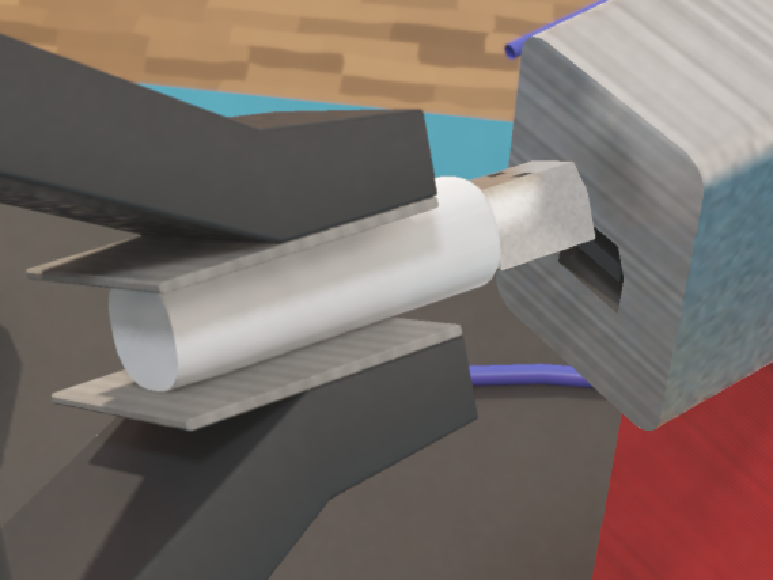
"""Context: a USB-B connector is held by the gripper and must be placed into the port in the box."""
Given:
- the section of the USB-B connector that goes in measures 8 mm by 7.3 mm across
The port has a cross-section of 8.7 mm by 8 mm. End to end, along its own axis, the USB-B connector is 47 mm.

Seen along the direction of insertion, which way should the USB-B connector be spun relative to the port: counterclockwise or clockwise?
It should be spun clockwise.
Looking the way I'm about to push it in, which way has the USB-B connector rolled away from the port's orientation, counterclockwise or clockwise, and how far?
Counterclockwise, 34°.
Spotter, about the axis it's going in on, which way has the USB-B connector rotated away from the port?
Counterclockwise
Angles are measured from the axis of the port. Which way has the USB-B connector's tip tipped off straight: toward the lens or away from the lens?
Away from the lens, by 9°.
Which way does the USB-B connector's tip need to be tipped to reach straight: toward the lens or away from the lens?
Toward the lens, by 9°.
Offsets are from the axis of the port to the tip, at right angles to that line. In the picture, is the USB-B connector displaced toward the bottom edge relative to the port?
No
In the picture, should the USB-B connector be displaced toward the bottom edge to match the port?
Yes
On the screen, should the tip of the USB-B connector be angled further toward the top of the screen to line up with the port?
Yes
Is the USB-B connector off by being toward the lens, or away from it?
Toward the lens, 7 mm.
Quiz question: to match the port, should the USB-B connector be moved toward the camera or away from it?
Away from it
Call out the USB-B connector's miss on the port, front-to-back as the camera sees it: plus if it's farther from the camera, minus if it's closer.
-7 mm
